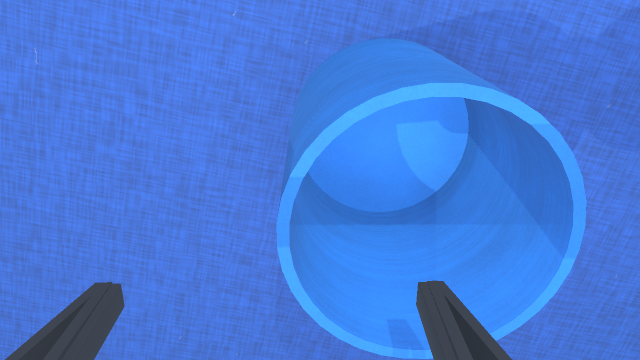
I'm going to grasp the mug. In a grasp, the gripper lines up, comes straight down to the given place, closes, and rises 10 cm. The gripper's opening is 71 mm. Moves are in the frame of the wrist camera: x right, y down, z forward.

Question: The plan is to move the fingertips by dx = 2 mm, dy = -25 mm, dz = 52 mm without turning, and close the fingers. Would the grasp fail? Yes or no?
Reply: No
